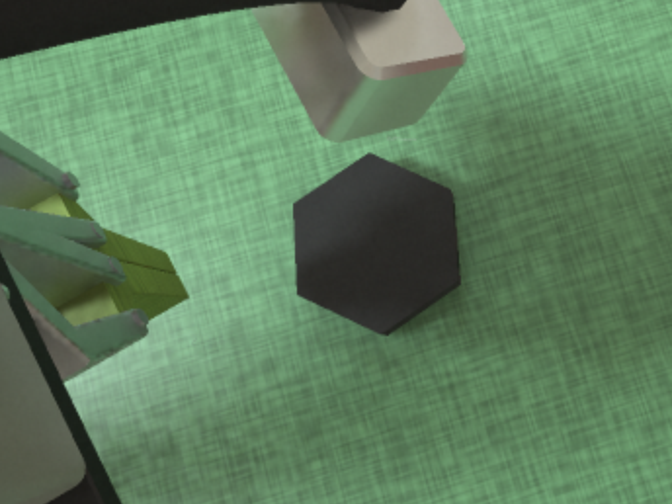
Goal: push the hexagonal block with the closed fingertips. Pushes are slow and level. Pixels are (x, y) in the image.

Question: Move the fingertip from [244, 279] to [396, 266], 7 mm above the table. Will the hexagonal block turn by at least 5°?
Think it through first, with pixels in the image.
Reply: In the image, it goes mostly right.
The center of mass is at [378, 244].
The push's line passes below the center of mass.
Pushing right, below the center of mass, turns it counterclockwise.
Answer: Yes
